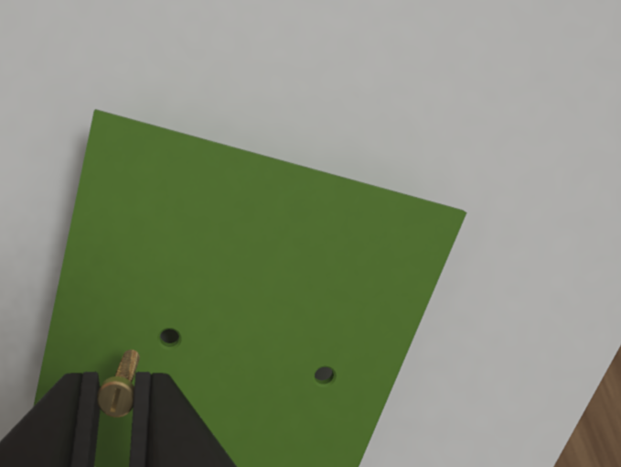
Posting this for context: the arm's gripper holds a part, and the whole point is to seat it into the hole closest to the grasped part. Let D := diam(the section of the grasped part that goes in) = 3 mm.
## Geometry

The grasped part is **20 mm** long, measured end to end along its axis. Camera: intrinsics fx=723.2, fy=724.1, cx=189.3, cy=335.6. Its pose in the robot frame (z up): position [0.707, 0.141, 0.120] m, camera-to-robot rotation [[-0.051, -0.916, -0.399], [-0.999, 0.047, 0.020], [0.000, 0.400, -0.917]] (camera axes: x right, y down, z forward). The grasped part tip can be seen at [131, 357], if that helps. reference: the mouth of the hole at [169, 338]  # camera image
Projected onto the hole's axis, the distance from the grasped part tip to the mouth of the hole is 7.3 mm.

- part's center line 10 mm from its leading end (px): [124, 377]
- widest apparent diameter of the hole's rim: 20 px
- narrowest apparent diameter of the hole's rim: 18 px
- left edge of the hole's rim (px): [159, 337]
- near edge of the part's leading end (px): [132, 349]
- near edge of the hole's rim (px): [170, 329]
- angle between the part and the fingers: 30°
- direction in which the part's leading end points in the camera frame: [0.04, -0.29, 0.96]
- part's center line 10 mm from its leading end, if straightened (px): [126, 383]
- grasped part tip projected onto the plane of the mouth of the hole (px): [134, 340]
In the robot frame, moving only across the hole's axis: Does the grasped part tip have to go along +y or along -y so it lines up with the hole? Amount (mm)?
6.5 mm -y
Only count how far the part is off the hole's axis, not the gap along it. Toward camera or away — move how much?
1.1 mm toward the camera.
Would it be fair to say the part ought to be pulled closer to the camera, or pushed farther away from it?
pulled
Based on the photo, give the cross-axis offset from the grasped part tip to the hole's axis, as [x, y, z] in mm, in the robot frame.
[-0.1, -6.5, 0.0]
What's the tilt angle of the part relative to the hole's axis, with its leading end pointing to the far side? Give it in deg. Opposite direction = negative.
6
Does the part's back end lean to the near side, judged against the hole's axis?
yes
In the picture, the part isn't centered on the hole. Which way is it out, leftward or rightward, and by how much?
Leftward, 6.4 mm
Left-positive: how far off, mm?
6.4 mm
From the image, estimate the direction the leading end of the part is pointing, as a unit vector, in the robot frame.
[-0.12, -0.04, -0.99]
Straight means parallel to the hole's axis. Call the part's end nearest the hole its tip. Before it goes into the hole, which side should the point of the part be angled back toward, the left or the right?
It should be angled back toward the left.
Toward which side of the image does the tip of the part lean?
Right
